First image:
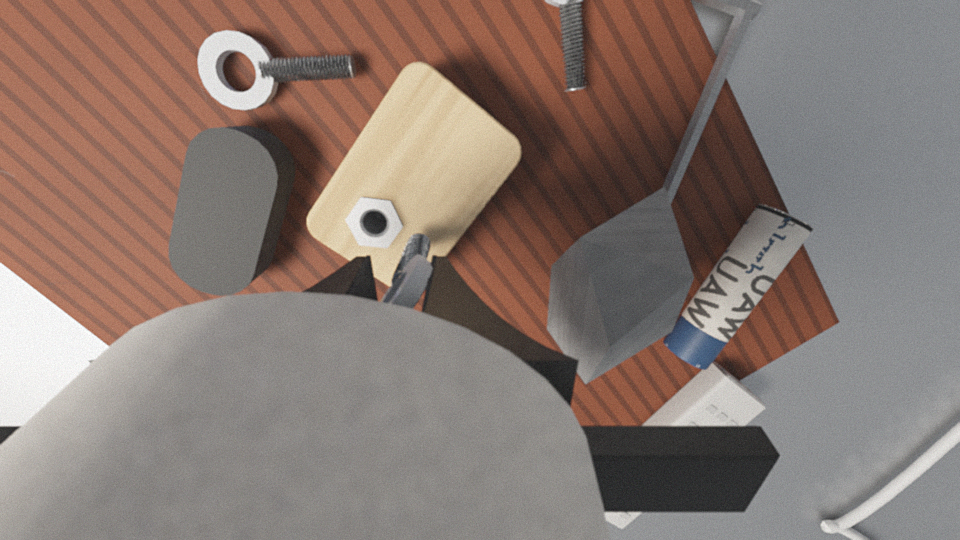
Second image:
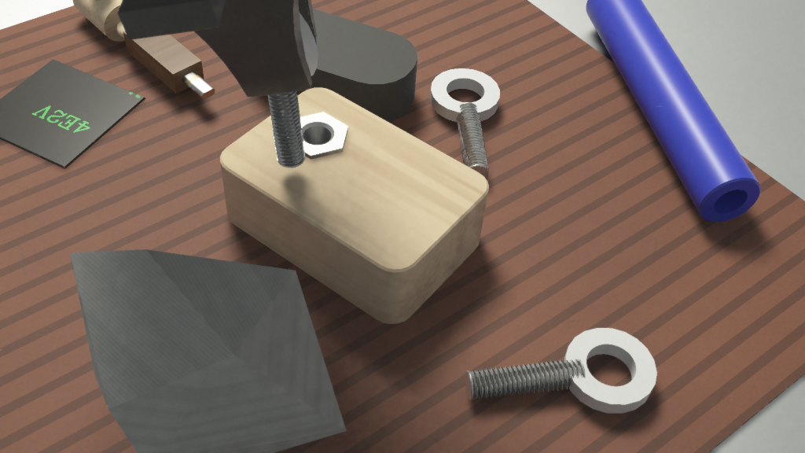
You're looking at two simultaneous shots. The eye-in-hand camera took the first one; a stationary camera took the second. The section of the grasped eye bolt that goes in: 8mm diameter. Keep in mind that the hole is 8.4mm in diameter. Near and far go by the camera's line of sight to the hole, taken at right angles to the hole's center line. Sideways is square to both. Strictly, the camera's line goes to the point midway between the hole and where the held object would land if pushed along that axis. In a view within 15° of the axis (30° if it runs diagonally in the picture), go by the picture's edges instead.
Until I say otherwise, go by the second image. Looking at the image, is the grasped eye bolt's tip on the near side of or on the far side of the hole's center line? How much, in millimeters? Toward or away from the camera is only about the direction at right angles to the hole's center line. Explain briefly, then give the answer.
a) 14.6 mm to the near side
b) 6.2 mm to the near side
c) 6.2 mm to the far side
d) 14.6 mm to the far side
The second image: leading end at (291, 159), hole at (317, 133)
The first image: leading end at (419, 243), hole at (374, 223)
Let g be the gap along the axis, d the offset away from the second image's camera, and s the offset to the right in the second image
s ≈ -7.7 mm
In the second image it looks -7.2 mm out along the axis: 0.74 g + 0.67 d + 0.01 s = -7.2
In the first image it looks 15.9 mm across the axis (right is positive): -0.73 d - 0.68 s = 15.9
Solving: g = 3.6 mm, d = -14.6 mm
Final answer: a
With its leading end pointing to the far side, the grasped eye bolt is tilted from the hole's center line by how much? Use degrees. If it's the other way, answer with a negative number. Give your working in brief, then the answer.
If it were straight, the grasped eye bolt would be seen about 46° from end-on
It's seen about 50° from end-on
Its rear end leans 50 - 46 = 4° to the far side, so its leading end points to the near side
Final answer: -4
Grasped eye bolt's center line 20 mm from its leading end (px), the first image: (410, 267)
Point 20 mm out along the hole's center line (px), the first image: (362, 240)
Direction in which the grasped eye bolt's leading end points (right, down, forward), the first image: [0.00, -0.42, 0.91]
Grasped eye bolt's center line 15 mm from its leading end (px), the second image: (285, 117)
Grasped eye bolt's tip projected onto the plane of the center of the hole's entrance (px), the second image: (291, 168)
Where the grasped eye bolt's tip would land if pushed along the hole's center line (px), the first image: (420, 240)
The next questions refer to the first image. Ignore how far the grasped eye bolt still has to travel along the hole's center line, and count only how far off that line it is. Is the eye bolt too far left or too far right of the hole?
right
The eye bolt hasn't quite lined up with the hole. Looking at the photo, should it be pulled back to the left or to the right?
It should be pulled back to the left.
